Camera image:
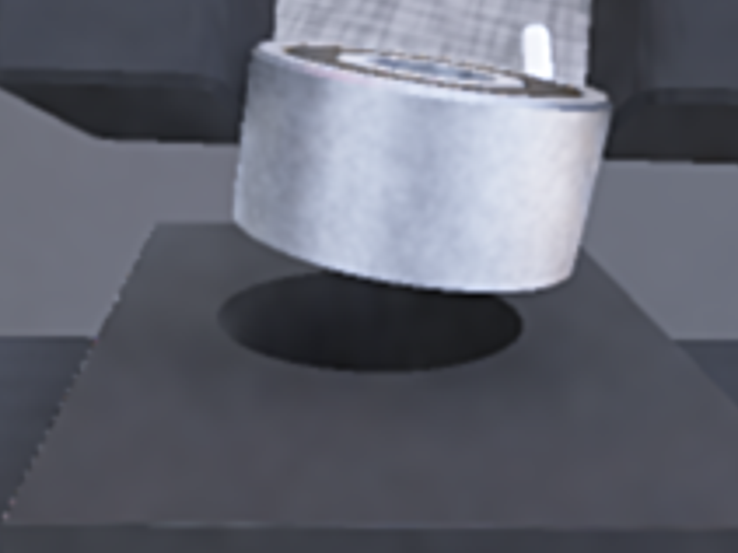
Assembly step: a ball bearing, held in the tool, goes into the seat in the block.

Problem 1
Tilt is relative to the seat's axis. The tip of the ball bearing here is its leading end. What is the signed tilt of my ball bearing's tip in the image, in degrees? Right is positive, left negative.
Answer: -7.8°
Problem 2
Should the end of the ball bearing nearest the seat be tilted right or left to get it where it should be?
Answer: right
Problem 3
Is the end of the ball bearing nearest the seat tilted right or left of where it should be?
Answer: left
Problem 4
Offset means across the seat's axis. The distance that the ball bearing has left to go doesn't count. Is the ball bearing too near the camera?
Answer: Yes
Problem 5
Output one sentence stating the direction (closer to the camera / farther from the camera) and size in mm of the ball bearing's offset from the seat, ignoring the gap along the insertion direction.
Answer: The ball bearing is 5.3 mm closer to the camera.
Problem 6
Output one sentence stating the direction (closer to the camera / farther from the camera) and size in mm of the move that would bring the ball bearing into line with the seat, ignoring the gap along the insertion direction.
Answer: Move it 5.3 mm farther from the camera.
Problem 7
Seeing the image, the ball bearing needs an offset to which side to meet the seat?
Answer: The left
